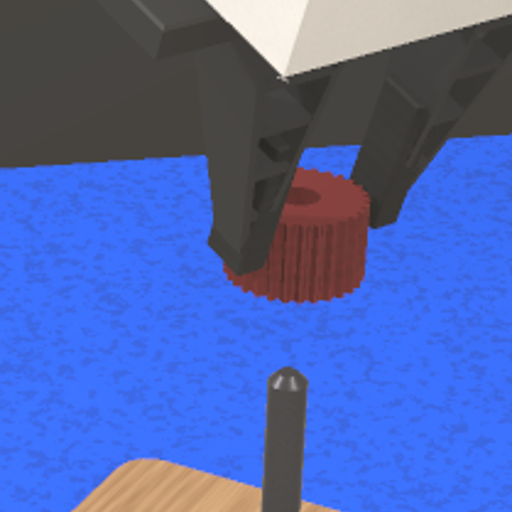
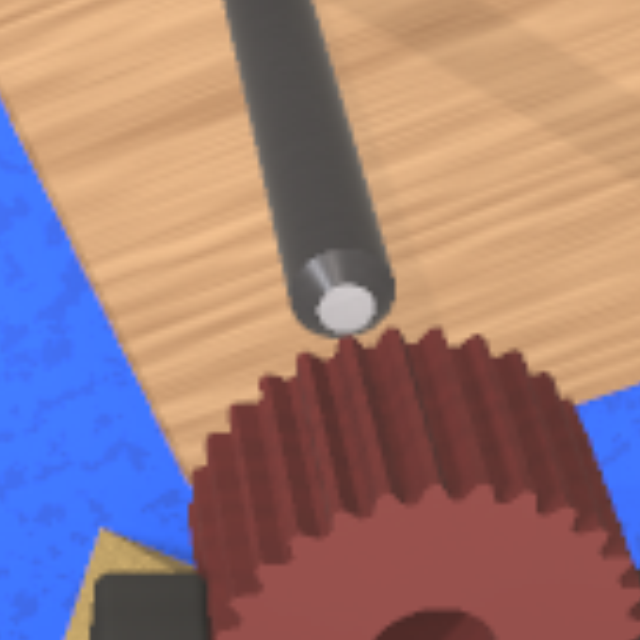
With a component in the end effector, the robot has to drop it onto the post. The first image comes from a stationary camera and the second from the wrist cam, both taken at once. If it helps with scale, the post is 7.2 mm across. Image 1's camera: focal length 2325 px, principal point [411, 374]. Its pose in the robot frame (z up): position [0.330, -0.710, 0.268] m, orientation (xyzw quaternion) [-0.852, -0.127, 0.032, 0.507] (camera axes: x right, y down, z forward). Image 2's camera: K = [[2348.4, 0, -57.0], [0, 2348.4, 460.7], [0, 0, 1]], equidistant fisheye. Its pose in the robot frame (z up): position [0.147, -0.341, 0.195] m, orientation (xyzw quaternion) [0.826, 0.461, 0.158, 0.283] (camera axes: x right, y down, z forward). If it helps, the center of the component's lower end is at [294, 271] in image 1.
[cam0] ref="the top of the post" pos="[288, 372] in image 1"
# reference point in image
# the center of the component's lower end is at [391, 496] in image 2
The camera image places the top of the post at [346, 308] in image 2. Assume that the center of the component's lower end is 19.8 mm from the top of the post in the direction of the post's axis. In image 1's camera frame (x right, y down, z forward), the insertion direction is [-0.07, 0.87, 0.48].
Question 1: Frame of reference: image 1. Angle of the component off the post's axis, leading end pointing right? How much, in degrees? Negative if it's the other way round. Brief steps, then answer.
Leading end at [294, 271]
10 mm back along its center line: [297, 219]
If it were straight, that would be at [297, 219]
The difference has a component of 0.3 px right
At about 5.87 px/mm, that's 0.3 / 5.87 = 0.1 mm
Its tail end leans asin(0.1 / 10) = 1° that way, so its leading end points left
=> -1

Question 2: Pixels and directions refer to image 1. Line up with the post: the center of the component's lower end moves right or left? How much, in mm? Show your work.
Leading end at [294, 271], post at [288, 372]
Gap along the axis ≈ 19.8 mm
Pushed straight on, it lands at [288, 372]
Its miss has a component of 0.1 px right
Scale that way ≈ 5.66 px/mm
Offset = 0.1 / 5.66 = 0.0 mm
=> 0.0 mm

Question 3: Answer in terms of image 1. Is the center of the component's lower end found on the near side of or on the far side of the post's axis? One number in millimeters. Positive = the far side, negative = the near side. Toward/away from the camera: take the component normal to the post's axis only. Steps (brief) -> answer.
Image 1: leading end at [294, 271], post at [288, 372]
Image 2: leading end at [391, 496], post at [346, 308]
Let g be the gap along the axis, d the offset away from image 1's camera, and s the offset to the right in image 1
s ≈ 0.0 mm
In image 1 it looks 17.3 mm out along the axis: 0.87 g + 0.49 d = 17.3
In image 2 it looks 0.0 mm across the axis (right is positive): 0.86 d + 0.5 s = 0.0
Solving: g = 19.9 mm, d = 0.0 mm
=> 0.0
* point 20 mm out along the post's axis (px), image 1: [294, 270]
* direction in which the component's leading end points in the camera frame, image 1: [-0.08, 0.87, 0.48]
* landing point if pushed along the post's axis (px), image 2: [346, 309]

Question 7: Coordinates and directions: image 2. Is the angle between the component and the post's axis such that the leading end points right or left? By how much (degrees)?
0°
